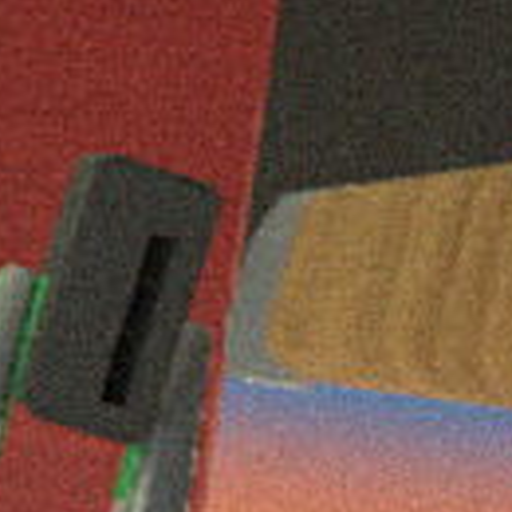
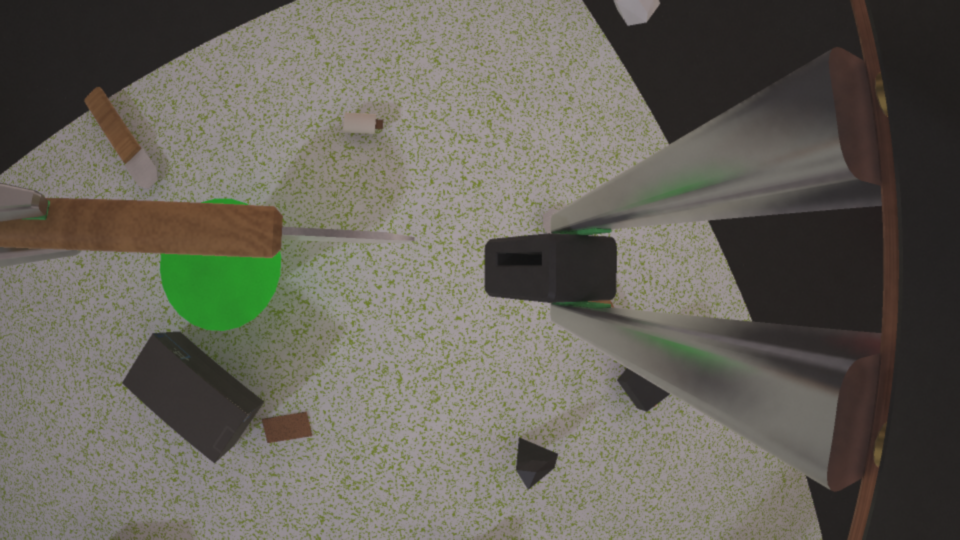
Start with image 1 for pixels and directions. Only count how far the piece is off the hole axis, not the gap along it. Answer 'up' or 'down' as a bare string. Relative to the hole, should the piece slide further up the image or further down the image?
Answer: down
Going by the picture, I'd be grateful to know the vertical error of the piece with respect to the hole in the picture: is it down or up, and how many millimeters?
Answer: Up, 5.7 mm
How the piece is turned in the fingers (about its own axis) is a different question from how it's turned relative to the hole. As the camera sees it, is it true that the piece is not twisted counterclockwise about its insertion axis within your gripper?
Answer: Yes
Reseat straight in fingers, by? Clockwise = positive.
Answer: -17.4°
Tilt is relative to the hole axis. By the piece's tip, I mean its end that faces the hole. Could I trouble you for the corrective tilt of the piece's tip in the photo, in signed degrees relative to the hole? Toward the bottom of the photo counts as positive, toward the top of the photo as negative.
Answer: -3.8°
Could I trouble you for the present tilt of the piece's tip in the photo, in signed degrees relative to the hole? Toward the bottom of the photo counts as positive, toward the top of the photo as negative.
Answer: +3.8°
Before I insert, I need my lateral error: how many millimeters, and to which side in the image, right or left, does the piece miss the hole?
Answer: 6.6 mm, right
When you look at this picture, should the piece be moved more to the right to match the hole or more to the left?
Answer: left
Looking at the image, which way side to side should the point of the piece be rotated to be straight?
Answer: Right
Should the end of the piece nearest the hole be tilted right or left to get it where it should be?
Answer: right
